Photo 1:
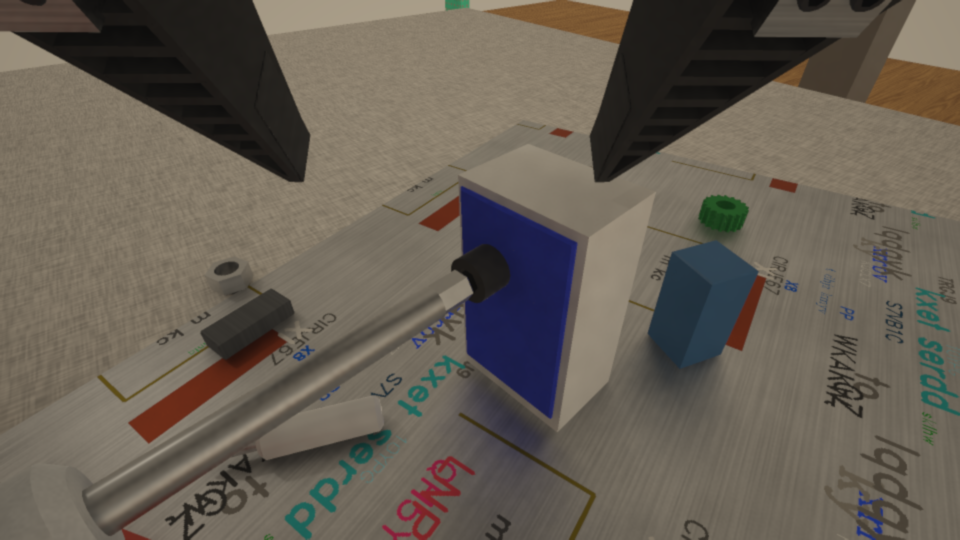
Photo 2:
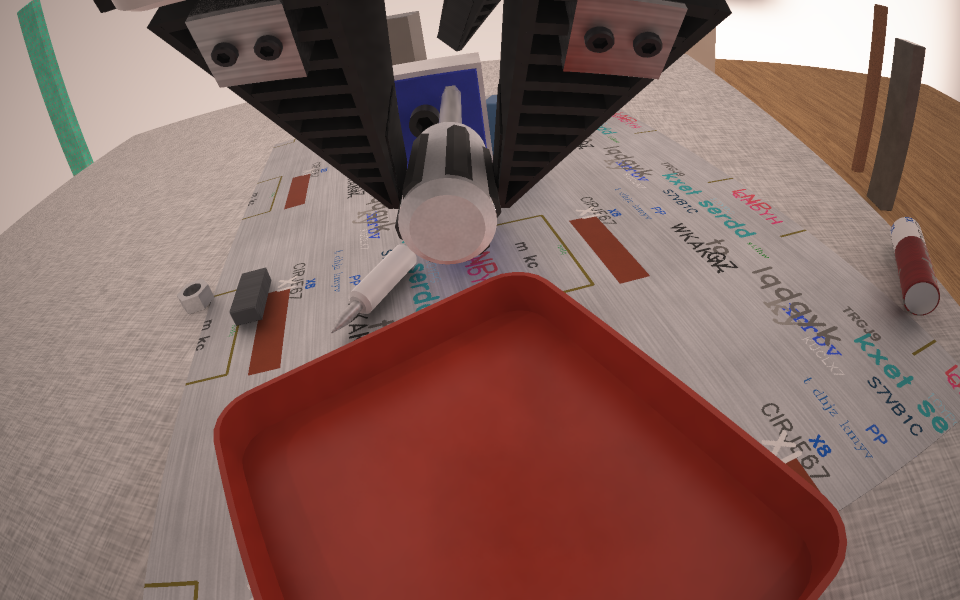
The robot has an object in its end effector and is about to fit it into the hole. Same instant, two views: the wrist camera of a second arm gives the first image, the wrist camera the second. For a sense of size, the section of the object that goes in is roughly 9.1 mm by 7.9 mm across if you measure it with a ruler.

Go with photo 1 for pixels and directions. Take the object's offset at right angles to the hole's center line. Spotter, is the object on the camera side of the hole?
Yes
